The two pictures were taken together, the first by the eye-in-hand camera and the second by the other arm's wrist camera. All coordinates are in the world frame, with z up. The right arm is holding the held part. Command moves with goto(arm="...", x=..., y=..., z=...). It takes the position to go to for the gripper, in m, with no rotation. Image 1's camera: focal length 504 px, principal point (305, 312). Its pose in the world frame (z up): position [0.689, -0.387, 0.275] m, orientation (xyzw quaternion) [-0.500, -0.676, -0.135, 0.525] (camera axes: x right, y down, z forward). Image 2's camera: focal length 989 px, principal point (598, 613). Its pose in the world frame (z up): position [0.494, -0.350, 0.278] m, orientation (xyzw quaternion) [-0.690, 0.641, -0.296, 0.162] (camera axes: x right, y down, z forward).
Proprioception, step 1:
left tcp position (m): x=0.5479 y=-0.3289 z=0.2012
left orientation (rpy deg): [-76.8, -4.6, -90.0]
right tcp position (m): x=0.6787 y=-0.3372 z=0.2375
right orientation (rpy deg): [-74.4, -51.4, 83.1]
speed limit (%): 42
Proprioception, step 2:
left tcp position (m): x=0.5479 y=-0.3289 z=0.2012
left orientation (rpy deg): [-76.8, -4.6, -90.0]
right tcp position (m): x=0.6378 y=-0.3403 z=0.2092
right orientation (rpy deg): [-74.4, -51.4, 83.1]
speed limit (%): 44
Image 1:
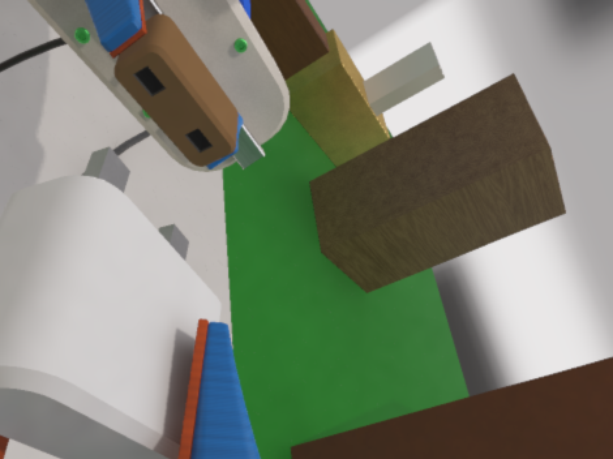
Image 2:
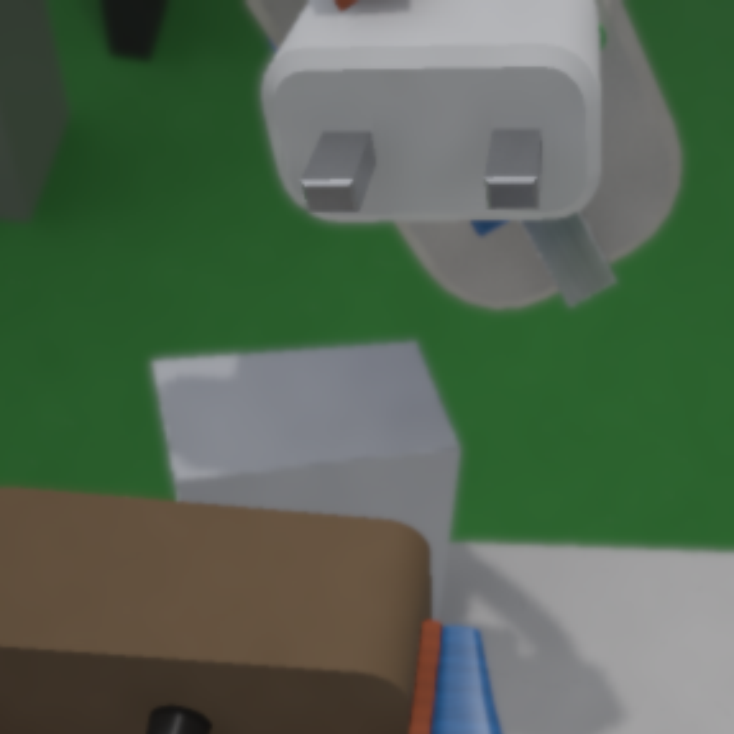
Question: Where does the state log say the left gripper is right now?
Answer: x=0.5479 y=-0.3289 z=0.2012
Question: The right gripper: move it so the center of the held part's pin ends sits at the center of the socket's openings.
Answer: goto(arm="right", x=0.5853, y=-0.3294, z=0.2001)
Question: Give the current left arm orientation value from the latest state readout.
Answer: [-76.8, -4.6, -90.0]
